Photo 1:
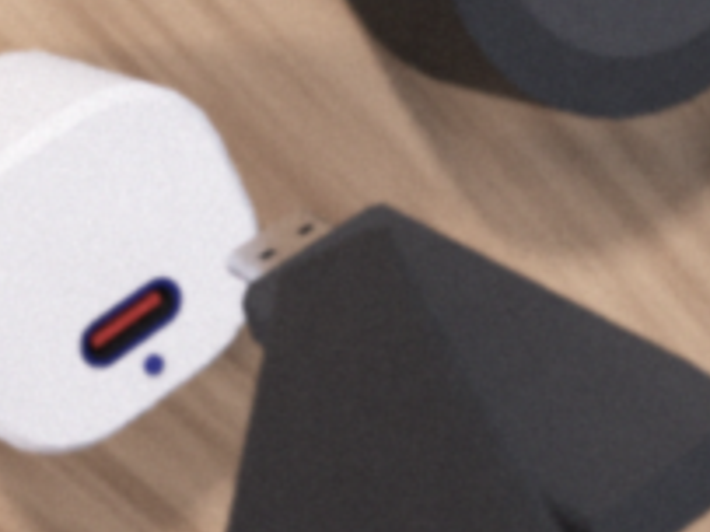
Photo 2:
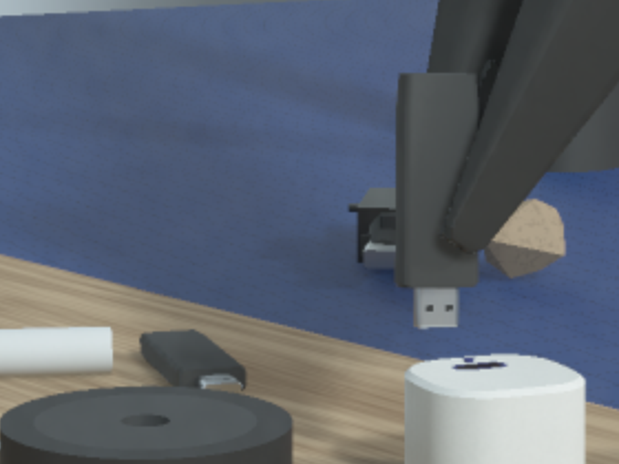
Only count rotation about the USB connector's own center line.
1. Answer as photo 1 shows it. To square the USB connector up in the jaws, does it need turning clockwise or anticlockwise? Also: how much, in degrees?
13 degrees anticlockwise
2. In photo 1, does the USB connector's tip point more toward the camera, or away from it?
away
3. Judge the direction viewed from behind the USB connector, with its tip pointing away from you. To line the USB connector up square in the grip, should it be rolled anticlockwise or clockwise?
anticlockwise
